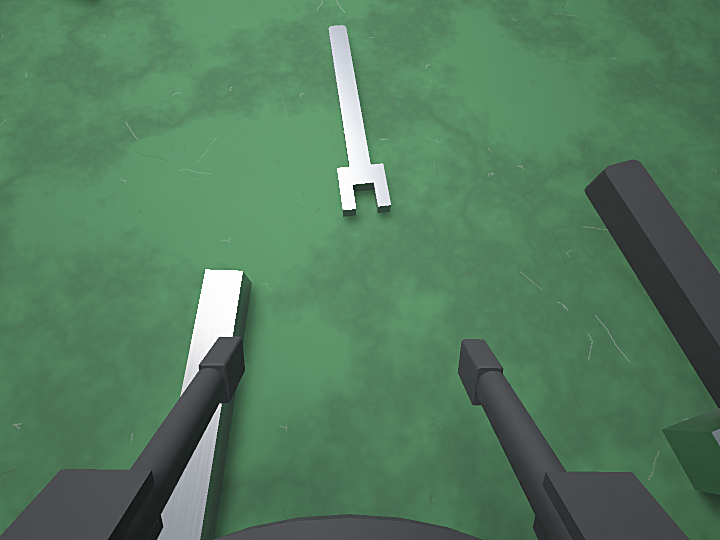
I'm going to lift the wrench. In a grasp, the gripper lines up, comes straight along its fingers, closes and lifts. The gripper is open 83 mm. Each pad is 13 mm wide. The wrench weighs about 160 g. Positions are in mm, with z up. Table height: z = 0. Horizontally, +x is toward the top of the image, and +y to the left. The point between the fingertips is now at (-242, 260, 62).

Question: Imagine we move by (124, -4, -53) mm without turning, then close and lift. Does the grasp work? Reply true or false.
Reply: true
